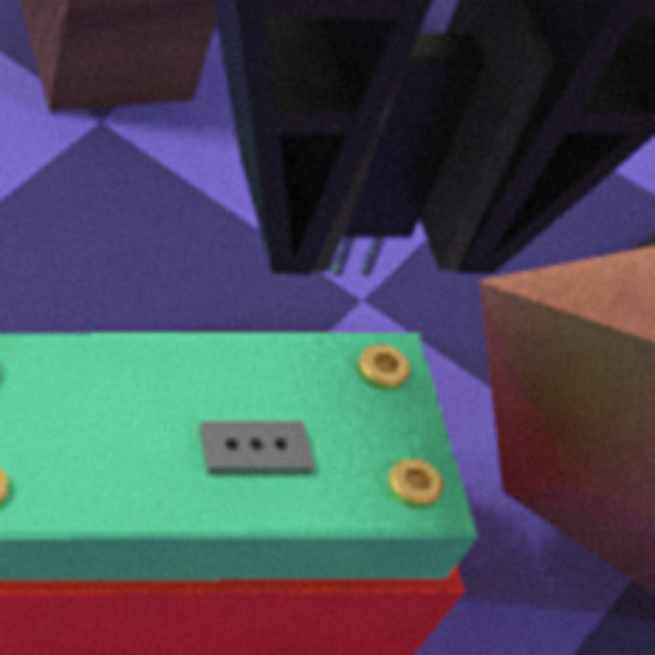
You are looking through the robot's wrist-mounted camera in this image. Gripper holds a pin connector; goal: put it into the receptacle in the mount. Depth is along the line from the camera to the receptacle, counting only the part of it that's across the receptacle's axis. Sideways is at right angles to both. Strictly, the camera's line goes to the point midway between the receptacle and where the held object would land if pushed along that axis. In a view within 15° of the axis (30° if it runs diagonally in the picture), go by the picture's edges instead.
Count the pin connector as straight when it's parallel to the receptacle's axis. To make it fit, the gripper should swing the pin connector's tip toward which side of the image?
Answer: Left
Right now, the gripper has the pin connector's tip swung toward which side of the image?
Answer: Right
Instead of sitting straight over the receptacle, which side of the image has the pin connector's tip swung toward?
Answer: Right
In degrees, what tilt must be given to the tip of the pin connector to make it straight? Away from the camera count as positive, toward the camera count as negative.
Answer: +5°
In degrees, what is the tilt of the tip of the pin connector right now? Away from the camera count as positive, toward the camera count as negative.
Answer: -5°
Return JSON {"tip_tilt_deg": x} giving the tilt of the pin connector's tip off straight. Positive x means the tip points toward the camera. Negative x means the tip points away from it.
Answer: {"tip_tilt_deg": 5}
